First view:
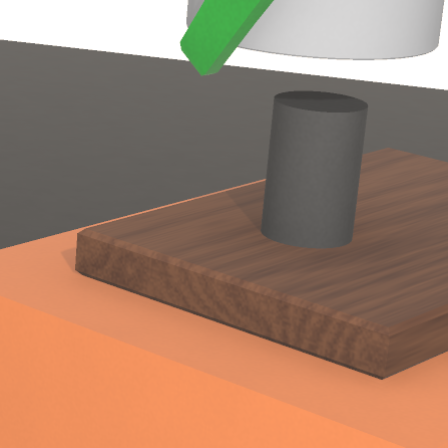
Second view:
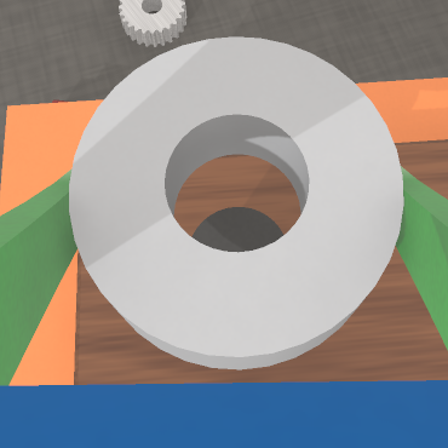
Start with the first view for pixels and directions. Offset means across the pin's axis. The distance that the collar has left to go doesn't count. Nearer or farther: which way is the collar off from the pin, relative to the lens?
Farther
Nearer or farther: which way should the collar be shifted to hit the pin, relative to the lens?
Nearer
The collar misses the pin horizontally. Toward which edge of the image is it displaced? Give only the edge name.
left
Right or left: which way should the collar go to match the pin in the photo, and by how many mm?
Right, 3.0 mm
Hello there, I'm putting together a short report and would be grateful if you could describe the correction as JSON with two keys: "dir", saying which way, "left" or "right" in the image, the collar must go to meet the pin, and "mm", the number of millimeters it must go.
{"dir": "right", "mm": 3.0}
